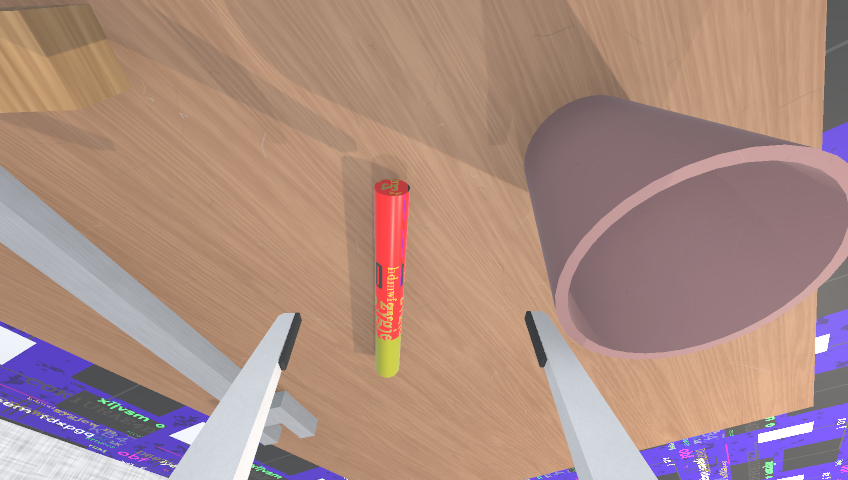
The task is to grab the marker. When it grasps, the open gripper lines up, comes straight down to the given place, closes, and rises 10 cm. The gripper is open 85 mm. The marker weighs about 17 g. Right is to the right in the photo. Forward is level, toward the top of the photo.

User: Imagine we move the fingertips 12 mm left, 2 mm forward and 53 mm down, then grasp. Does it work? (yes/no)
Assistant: yes
